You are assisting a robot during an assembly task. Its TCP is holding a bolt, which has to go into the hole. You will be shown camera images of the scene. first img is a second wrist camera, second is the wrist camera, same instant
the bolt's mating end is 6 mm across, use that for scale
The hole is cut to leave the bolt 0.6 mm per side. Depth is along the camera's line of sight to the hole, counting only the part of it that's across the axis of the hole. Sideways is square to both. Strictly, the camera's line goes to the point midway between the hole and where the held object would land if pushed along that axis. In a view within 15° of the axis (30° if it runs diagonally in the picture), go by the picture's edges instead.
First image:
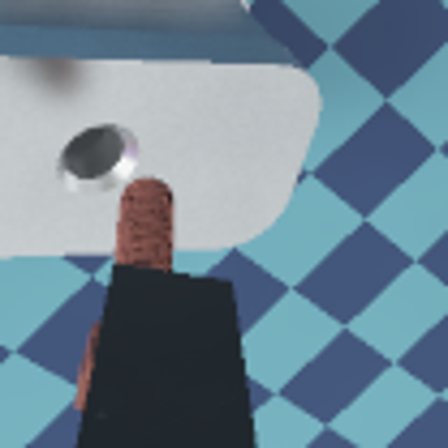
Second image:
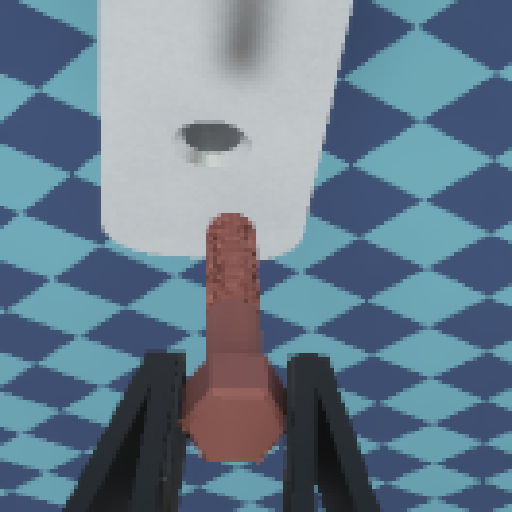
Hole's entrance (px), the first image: (98, 159)
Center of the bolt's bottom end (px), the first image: (147, 199)
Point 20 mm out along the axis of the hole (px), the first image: (165, 268)
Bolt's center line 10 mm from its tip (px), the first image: (144, 250)
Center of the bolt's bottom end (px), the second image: (231, 232)
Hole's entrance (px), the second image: (212, 144)
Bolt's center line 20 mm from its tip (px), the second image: (233, 339)
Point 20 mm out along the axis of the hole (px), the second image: (201, 289)
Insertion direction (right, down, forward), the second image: [0.00, -0.81, 0.59]
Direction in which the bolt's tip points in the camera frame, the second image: [-0.09, -0.49, 0.87]
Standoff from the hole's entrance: 1.19 cm
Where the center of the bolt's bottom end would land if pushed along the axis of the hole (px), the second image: (236, 149)
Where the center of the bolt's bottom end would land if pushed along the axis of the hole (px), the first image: (108, 138)

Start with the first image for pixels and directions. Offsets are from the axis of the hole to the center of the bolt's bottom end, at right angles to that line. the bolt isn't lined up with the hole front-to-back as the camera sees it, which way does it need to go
back, away from the camera

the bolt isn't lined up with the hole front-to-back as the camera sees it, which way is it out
forward, toward the camera

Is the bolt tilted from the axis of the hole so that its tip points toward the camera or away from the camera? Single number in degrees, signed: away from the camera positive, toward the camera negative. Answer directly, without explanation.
18

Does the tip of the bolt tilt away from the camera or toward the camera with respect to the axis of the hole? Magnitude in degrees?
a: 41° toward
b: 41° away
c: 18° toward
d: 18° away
d

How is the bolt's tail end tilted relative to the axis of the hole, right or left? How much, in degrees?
18° left

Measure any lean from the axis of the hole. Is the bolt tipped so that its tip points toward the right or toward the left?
Its tip points toward the right.

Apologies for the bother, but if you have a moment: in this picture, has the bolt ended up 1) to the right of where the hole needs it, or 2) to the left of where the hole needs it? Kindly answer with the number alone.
1

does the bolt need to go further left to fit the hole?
yes
